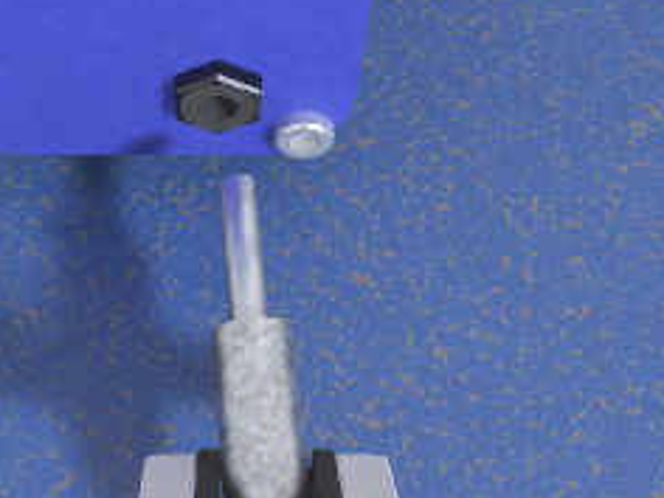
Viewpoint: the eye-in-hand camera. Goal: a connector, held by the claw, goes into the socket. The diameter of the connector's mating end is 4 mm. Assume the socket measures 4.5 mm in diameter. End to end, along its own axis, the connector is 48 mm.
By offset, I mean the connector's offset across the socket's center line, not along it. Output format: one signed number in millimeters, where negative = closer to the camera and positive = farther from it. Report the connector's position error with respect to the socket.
1.1

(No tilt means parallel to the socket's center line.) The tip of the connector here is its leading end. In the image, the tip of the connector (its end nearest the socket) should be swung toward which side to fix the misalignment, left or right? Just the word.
right

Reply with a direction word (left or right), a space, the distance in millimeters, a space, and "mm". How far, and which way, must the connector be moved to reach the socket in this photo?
left 2.0 mm
